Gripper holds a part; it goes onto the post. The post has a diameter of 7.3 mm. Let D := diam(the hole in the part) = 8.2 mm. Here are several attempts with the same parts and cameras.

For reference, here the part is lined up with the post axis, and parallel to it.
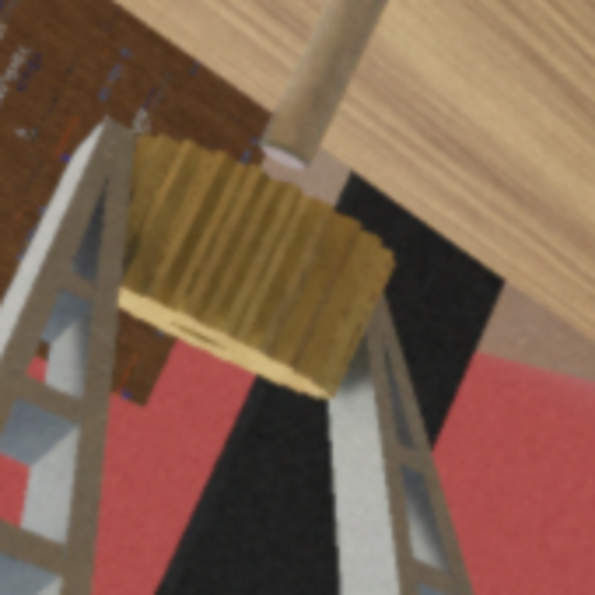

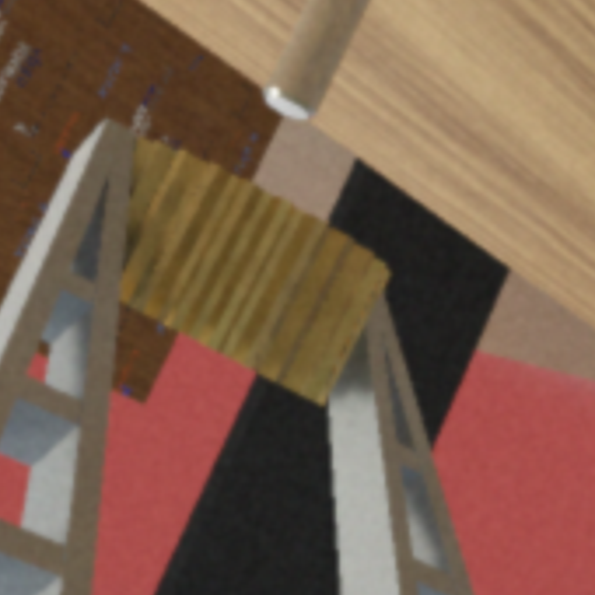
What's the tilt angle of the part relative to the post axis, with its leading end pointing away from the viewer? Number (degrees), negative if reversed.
-5

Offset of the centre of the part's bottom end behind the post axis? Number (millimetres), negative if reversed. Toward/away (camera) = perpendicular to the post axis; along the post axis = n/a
4

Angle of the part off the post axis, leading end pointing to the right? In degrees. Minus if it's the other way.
2
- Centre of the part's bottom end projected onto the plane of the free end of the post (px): (300, 122)
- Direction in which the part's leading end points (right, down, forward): [0.46, -0.88, 0.09]
